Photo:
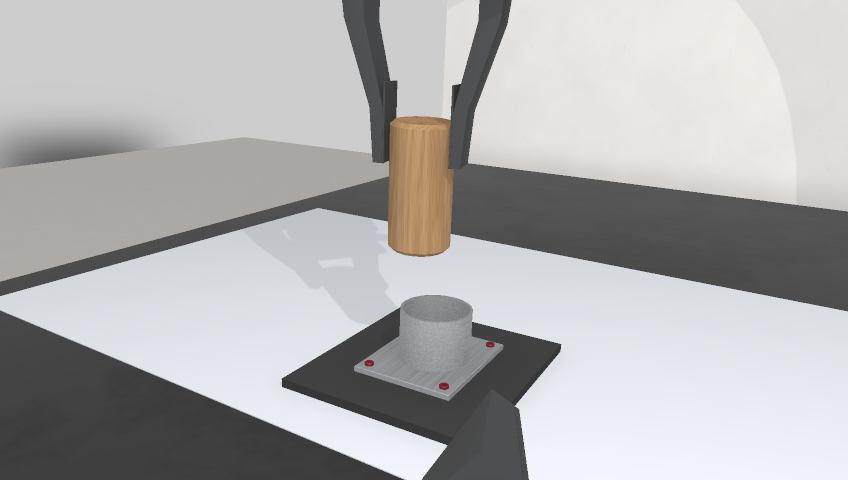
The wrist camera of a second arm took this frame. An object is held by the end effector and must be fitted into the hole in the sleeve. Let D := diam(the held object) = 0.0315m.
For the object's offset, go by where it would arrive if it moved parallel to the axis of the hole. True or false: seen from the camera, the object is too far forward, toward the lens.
False
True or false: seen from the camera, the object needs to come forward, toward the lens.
True
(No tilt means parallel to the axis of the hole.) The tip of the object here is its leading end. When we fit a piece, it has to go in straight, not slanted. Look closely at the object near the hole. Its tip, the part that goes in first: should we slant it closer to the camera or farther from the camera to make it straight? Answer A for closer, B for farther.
A
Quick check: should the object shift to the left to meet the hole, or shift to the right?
It should shift to the right.
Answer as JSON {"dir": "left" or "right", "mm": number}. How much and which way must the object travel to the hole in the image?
{"dir": "right", "mm": 10.3}
